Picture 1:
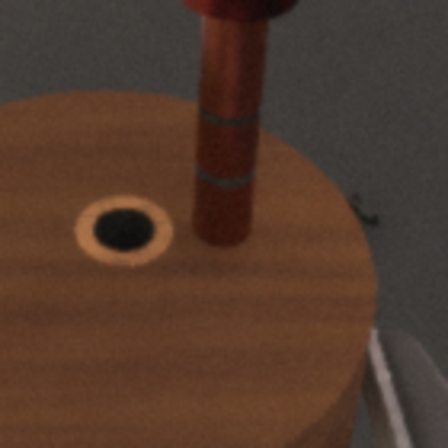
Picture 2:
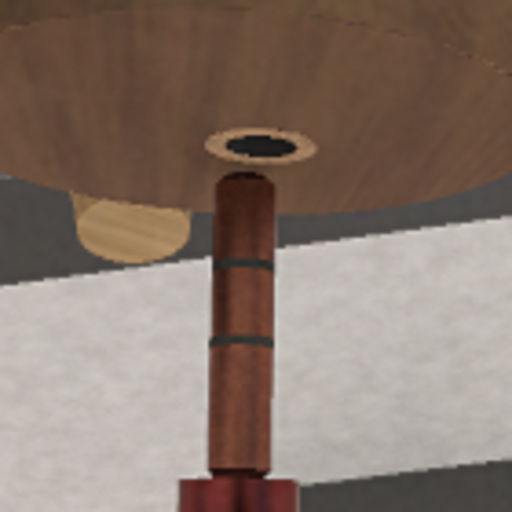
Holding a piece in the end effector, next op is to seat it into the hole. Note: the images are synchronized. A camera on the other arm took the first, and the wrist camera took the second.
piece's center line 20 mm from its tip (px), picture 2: (241, 374)
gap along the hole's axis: 0 mm
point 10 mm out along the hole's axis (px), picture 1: (125, 157)
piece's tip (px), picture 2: (245, 178)
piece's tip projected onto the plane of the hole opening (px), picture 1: (221, 234)
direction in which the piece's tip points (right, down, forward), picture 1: [-0.01, 0.88, 0.47]
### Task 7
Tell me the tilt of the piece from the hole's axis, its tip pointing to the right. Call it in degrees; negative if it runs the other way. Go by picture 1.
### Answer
1
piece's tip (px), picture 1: (221, 233)
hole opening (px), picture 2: (261, 146)
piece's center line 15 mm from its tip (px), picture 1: (228, 120)
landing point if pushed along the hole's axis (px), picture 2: (245, 176)
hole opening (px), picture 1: (124, 229)
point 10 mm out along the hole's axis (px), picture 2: (257, 250)
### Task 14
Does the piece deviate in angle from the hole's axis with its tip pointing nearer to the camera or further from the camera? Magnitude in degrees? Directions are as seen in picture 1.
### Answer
1 degree nearer
